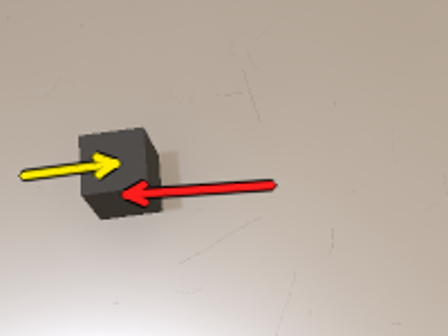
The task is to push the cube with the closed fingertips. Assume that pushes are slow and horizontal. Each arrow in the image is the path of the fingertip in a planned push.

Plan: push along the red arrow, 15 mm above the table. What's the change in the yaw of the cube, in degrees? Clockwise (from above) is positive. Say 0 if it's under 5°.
43
